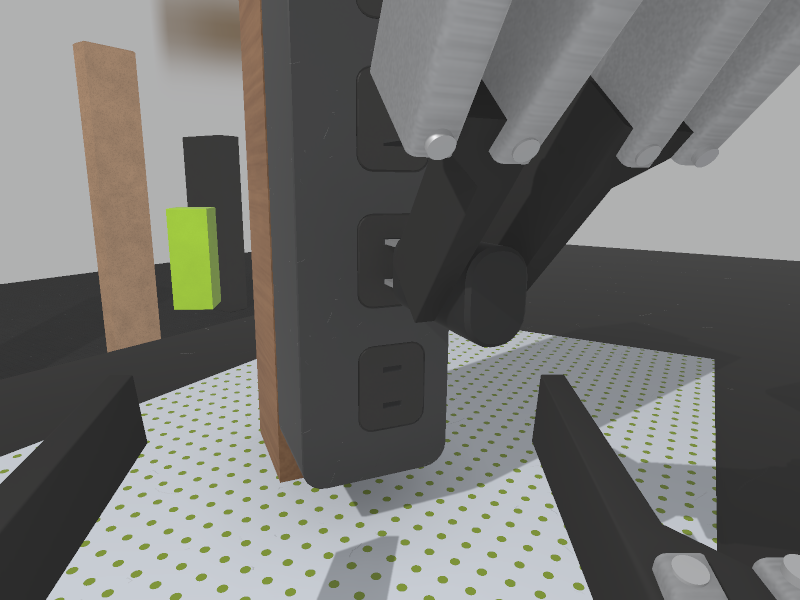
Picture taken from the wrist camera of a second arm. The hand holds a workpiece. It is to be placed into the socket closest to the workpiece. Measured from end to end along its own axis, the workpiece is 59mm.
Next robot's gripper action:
It's lined up and straight, so guide it straight in.

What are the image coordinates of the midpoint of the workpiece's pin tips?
[393, 261]

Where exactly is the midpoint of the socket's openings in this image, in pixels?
[393, 261]

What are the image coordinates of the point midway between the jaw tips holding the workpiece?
[451, 287]

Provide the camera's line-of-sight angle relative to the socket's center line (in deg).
24°

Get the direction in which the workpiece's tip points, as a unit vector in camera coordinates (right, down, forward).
[-0.40, -0.20, 0.89]

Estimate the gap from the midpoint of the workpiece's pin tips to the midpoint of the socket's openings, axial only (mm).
0.2 mm

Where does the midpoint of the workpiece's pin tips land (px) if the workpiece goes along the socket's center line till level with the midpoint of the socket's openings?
[393, 261]

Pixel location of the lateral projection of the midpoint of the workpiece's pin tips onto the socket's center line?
[393, 261]
